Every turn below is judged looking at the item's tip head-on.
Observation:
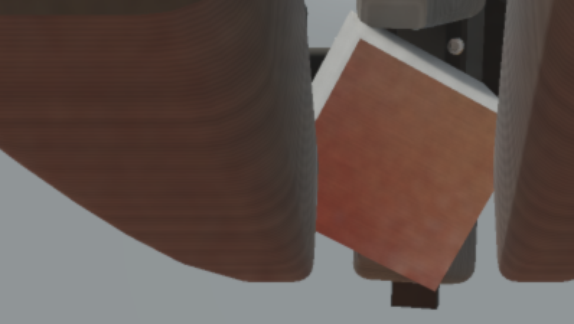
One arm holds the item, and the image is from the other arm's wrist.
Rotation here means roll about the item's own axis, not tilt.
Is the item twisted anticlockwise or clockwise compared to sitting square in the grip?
clockwise
